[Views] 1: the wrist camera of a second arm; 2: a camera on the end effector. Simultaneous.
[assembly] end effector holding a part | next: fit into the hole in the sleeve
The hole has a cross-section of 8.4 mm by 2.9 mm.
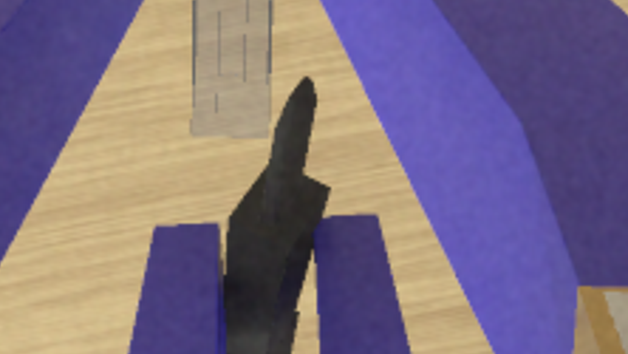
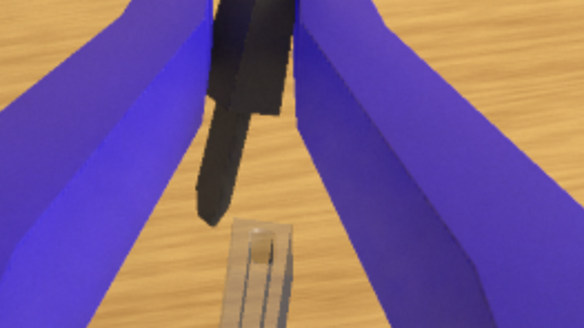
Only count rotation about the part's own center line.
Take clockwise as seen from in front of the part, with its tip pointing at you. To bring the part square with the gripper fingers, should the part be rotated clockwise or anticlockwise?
Anticlockwise
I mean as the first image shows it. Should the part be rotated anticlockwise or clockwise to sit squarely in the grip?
Anticlockwise
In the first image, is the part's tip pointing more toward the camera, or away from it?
Toward
